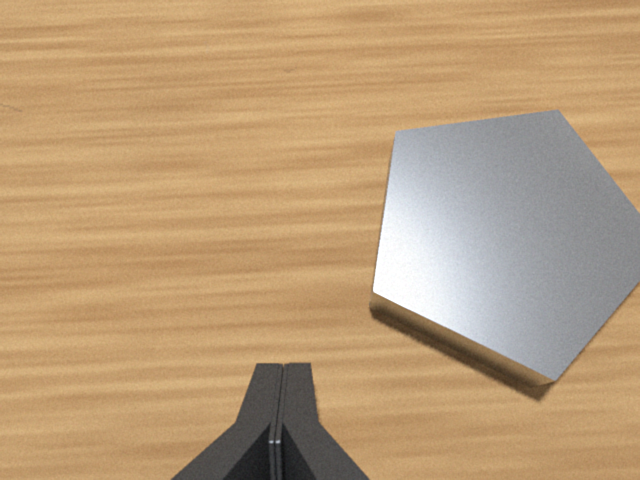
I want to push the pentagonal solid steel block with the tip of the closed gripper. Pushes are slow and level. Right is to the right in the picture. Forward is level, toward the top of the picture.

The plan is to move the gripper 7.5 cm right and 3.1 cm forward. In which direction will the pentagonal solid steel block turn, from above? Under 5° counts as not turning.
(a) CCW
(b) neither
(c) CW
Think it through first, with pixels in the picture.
The push goes from [285, 399] to [560, 282].
In the picture, it goes mostly right.
The center of mass is at [499, 236].
The push's line passes below the center of mass.
Pushing right, below the center of mass, turns it counterclockwise.
Answer: a
